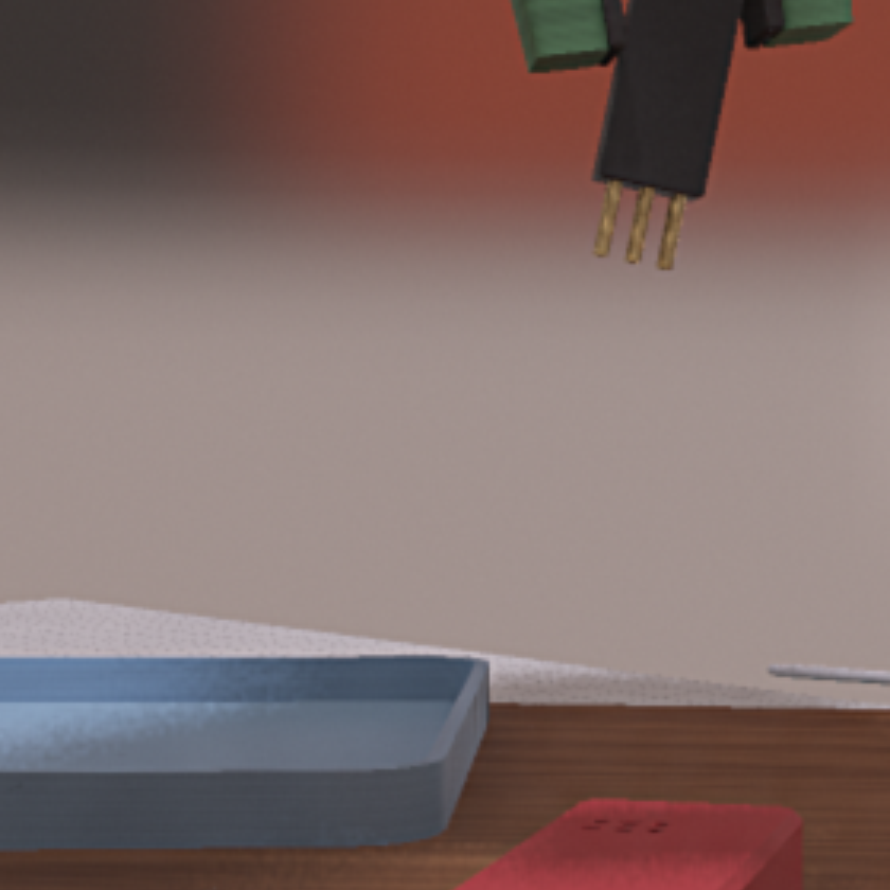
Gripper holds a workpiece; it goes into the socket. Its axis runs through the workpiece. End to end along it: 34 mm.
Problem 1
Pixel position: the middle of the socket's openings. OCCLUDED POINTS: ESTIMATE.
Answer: [626, 825]

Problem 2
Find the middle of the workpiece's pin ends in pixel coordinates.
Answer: [632, 262]

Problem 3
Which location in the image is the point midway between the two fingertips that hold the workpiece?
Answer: [688, 48]

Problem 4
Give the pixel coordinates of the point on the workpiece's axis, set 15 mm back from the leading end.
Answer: [659, 126]

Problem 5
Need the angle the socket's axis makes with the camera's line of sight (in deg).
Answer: 79

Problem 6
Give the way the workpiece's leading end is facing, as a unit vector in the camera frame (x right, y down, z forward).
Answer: [-0.20, 0.98, -0.01]

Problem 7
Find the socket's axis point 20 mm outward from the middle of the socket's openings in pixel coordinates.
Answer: [627, 645]

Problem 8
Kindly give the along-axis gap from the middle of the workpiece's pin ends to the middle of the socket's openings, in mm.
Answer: 62

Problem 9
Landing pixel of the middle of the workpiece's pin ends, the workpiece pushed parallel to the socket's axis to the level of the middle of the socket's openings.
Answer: [629, 835]

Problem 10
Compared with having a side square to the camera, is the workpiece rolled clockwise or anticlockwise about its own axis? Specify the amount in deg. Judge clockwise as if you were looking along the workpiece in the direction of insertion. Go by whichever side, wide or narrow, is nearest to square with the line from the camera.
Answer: 6 degrees anticlockwise

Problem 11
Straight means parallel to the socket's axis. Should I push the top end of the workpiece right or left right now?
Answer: Left

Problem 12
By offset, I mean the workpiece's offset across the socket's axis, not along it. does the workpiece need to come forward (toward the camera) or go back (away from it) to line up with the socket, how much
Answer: back, 5 mm

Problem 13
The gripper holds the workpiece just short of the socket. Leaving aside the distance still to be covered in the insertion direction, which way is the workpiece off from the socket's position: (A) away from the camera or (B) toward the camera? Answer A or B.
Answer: B

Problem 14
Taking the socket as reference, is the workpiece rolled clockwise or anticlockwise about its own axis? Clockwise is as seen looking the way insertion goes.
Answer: anticlockwise
